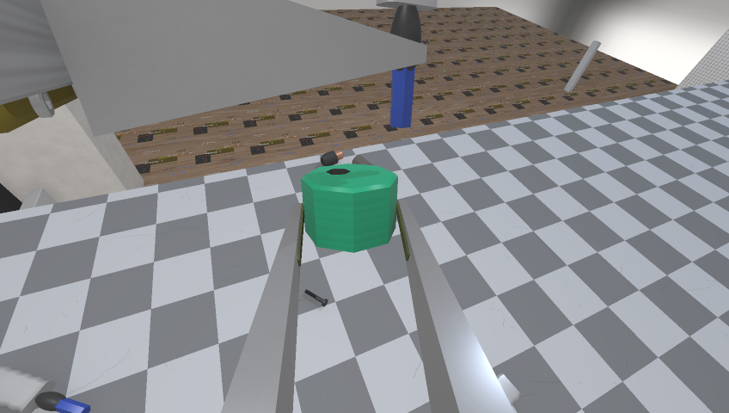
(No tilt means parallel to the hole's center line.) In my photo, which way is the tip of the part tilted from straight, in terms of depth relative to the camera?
Away from the camera
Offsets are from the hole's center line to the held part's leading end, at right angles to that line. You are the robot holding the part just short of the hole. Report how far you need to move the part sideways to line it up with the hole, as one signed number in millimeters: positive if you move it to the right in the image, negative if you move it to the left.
-24 mm
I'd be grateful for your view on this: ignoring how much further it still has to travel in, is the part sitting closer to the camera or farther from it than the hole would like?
farther
